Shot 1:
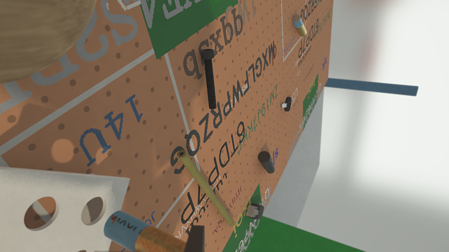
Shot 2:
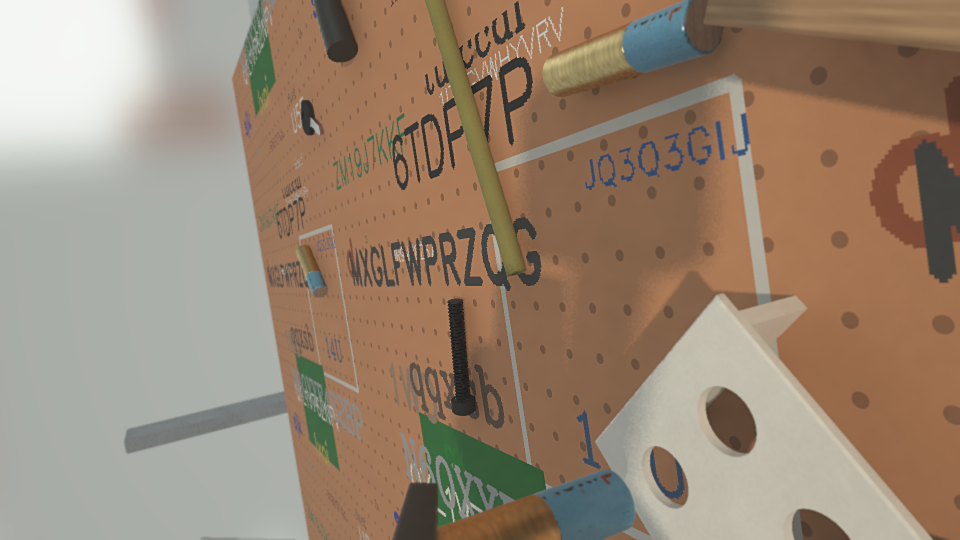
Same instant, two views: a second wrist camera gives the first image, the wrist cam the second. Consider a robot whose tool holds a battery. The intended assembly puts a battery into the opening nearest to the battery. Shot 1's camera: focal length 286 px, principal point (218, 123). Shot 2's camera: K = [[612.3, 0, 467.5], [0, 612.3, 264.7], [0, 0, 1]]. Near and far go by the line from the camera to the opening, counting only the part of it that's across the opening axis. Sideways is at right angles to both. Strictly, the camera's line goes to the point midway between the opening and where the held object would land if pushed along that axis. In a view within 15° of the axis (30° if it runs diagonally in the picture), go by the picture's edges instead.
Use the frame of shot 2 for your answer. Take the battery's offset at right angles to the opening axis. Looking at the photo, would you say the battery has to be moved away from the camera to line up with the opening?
Yes
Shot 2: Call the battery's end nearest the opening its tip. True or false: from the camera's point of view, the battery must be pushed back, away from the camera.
True
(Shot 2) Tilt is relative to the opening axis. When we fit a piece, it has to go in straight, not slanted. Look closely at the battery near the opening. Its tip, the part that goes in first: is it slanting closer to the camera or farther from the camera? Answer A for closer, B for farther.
B
